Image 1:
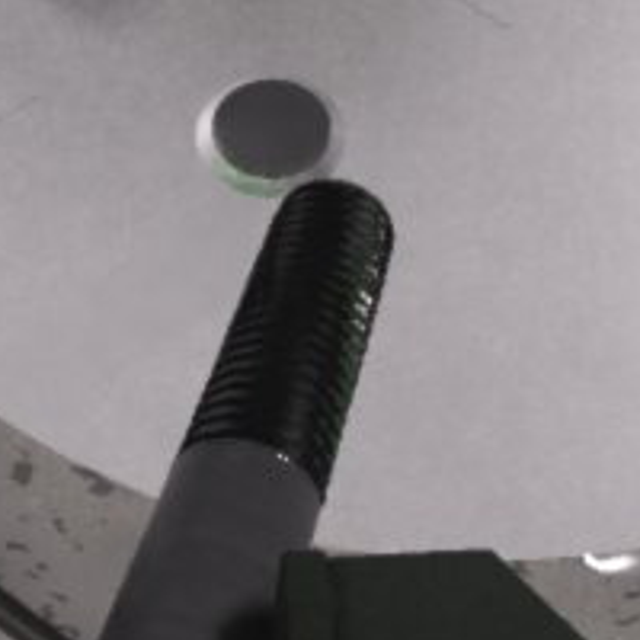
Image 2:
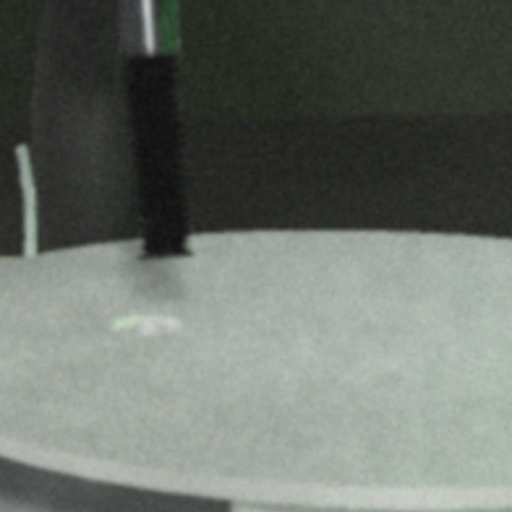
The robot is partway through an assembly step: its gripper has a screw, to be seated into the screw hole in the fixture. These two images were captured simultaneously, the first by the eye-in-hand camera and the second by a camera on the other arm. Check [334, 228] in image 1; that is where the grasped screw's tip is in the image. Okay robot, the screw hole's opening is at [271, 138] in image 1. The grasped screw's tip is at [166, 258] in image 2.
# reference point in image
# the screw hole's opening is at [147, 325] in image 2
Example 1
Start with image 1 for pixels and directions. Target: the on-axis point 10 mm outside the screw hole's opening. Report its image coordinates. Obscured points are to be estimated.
[268, 227]

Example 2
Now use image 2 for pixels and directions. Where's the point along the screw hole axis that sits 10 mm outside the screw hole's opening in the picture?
[147, 248]

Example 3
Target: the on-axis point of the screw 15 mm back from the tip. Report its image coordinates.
[156, 137]

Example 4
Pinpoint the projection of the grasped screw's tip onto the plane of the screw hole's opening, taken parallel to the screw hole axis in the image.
[166, 331]

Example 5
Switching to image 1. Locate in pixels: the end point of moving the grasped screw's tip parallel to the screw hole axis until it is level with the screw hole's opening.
[331, 143]

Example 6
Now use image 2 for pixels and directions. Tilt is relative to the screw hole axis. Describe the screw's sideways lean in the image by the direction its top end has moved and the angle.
Left, 4°

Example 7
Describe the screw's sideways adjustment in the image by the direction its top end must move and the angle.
Right, 4°

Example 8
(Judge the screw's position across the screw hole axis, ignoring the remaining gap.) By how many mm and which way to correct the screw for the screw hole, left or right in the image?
2 mm left

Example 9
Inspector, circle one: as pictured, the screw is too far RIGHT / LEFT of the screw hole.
Right

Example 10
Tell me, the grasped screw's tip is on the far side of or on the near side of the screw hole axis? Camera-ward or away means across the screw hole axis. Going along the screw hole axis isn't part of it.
near side

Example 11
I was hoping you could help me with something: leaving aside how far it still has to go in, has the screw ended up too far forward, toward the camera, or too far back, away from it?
forward

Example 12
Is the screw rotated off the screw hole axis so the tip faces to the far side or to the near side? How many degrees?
11 deg to the near side

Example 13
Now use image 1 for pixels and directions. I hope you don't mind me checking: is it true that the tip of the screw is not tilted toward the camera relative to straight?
Yes

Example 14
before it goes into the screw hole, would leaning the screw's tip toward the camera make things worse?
no
